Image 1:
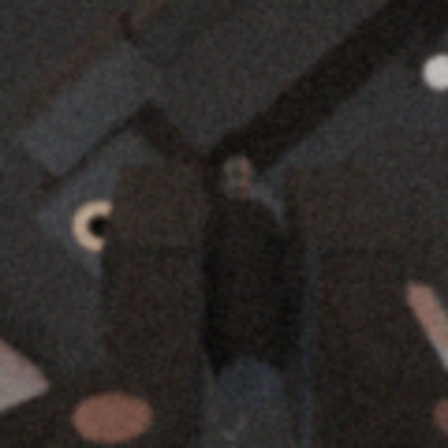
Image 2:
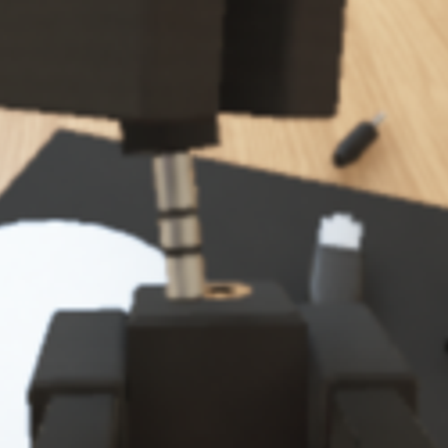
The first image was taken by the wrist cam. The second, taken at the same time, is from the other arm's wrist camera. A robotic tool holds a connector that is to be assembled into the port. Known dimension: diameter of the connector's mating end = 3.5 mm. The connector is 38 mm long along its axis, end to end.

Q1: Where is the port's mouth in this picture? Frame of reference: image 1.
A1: (100, 226)
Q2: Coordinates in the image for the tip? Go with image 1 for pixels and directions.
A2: (237, 166)
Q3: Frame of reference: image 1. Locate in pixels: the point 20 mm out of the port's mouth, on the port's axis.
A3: (83, 308)
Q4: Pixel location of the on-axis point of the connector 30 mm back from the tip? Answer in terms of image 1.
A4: (246, 323)
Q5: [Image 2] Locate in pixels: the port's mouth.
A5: (219, 290)
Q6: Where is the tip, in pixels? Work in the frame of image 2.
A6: (187, 301)
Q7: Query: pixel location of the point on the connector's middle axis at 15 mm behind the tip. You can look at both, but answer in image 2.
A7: (170, 139)
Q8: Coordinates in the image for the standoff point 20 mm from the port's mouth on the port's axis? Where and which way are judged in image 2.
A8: (218, 119)
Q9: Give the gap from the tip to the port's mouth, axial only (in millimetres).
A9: 3 mm
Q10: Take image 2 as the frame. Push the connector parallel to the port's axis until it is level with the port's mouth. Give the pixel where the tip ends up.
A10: (187, 336)
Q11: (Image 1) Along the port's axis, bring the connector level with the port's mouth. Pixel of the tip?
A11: (236, 155)
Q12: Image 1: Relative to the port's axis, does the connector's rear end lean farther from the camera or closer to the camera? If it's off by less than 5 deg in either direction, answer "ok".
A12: farther
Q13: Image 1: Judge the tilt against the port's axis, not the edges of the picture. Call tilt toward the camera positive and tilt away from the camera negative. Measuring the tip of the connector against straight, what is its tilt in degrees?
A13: +7°
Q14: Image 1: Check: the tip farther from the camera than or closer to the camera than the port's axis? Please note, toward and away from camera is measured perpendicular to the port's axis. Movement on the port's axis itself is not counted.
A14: closer
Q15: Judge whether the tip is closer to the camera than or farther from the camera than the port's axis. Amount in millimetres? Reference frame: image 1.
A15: closer, 12 mm
